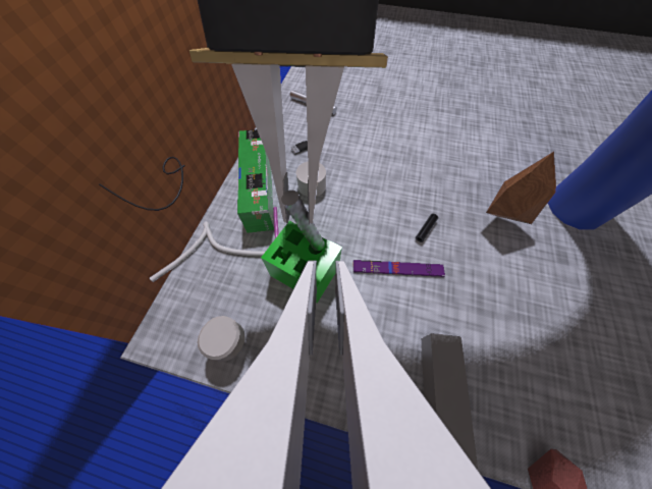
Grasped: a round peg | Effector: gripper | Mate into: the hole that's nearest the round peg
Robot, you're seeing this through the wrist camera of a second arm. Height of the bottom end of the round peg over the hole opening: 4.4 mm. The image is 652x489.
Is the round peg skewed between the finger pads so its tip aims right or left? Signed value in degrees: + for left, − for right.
-12

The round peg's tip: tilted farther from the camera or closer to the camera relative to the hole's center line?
Farther

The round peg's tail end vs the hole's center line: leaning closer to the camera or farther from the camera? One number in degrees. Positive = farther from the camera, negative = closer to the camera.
-4

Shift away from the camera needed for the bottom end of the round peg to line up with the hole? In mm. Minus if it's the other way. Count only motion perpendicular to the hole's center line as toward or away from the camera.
-1.5

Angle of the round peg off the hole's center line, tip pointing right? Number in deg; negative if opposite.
12

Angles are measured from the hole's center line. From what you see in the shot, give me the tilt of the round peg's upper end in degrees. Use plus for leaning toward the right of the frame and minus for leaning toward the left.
-12°
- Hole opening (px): (315, 248)
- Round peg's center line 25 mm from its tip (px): (312, 235)
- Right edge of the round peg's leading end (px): (324, 243)
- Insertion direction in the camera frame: [0.00, 0.47, 0.88]
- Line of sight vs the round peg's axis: 27 degrees
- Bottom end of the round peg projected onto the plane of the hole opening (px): (318, 246)
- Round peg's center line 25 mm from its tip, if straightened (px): (317, 233)
